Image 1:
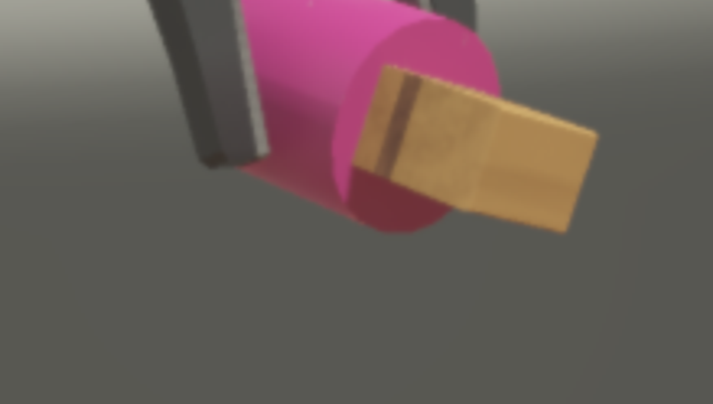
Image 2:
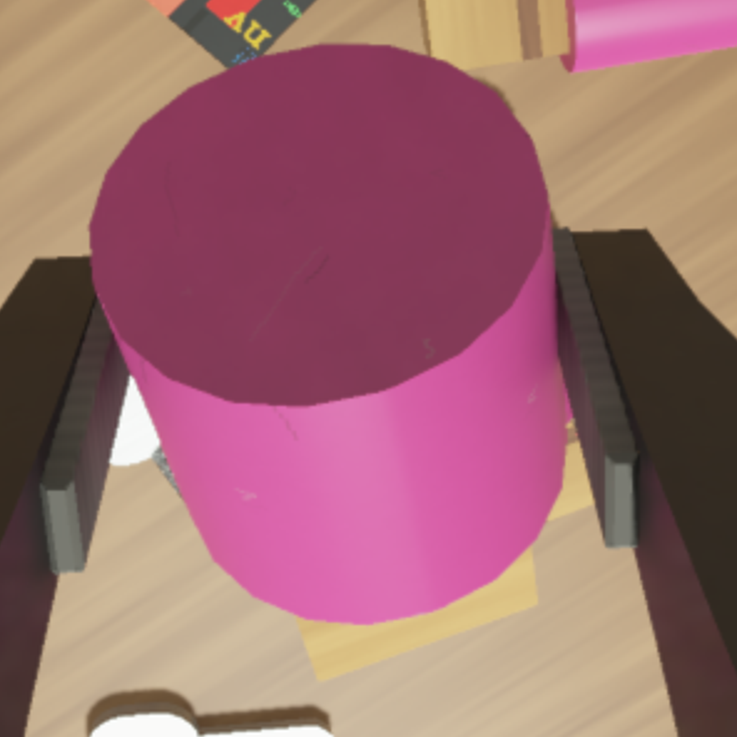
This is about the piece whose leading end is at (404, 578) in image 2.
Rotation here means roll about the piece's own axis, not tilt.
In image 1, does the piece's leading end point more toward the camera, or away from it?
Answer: Toward
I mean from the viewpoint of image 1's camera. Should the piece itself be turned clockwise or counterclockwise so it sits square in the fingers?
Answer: Counterclockwise
